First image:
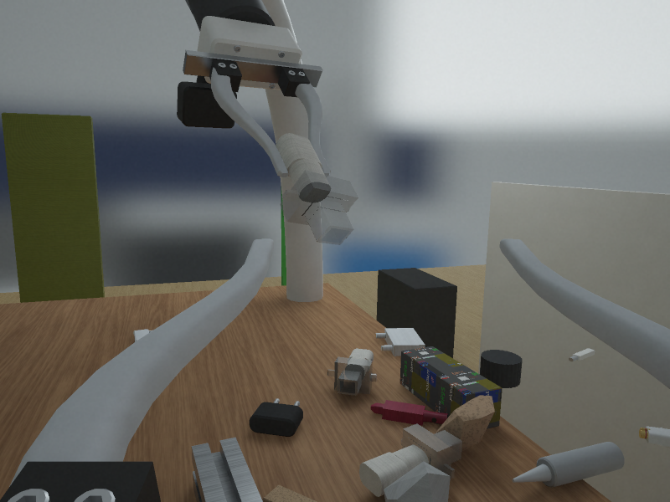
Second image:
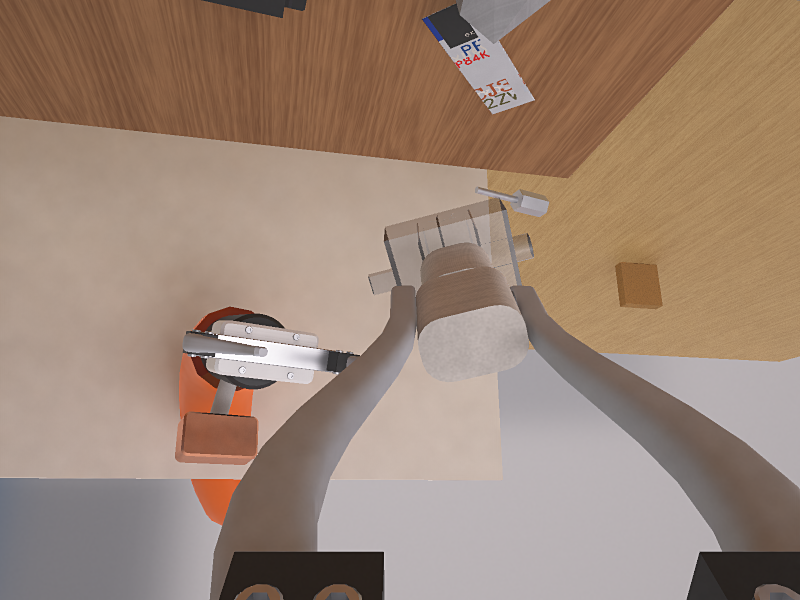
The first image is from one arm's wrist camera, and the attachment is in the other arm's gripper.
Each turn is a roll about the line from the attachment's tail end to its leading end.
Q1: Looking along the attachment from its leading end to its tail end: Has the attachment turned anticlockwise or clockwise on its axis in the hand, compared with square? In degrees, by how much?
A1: 15.2° clockwise
